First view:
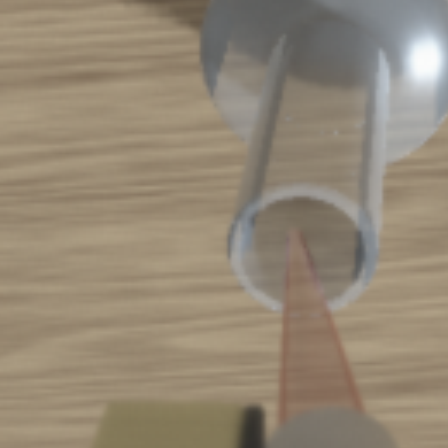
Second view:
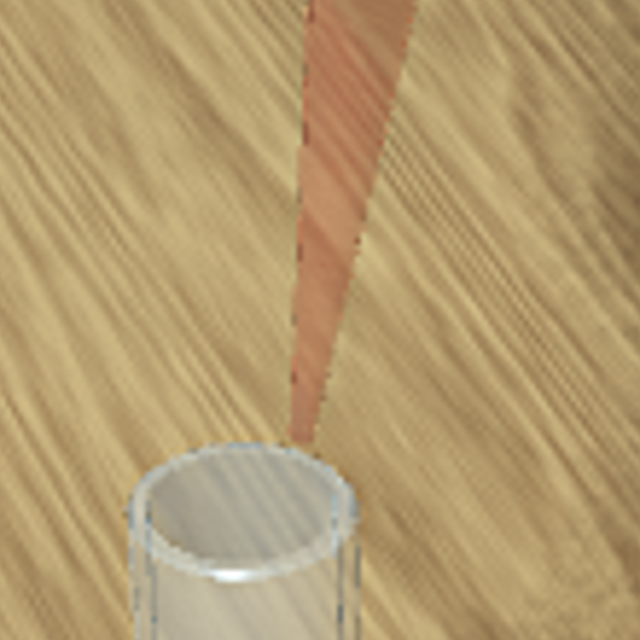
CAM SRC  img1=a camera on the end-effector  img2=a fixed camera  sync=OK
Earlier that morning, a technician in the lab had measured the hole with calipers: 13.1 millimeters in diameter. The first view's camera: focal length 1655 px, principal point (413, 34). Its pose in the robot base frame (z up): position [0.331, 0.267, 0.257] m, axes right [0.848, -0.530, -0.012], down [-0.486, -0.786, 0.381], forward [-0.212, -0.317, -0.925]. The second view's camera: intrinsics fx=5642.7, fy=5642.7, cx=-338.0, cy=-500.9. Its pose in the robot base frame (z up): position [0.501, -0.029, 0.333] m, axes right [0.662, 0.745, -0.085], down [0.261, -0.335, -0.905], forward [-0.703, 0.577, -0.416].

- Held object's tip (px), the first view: (295, 236)
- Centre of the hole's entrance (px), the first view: (302, 252)
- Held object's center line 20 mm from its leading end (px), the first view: (307, 323)
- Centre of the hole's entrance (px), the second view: (241, 505)
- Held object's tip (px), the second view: (300, 437)
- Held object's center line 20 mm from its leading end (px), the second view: (332, 207)
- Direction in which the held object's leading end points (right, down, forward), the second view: [-0.05, 0.85, 0.52]
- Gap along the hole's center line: 5 mm
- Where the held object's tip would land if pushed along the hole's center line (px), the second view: (303, 492)
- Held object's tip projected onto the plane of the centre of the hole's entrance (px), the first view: (298, 214)
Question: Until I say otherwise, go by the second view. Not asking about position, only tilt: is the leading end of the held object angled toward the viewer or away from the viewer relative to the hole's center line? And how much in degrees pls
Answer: 6° away
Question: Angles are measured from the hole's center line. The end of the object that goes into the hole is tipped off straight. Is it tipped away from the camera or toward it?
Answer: away
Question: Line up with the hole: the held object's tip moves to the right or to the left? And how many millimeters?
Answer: 4 mm left
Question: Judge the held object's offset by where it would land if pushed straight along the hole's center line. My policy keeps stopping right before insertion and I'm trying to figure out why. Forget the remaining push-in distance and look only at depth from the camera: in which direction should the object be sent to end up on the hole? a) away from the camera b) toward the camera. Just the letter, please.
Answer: b
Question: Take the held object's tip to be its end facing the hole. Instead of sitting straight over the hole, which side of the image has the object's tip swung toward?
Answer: Left
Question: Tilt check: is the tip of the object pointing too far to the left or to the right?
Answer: left
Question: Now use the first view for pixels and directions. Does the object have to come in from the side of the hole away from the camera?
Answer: No
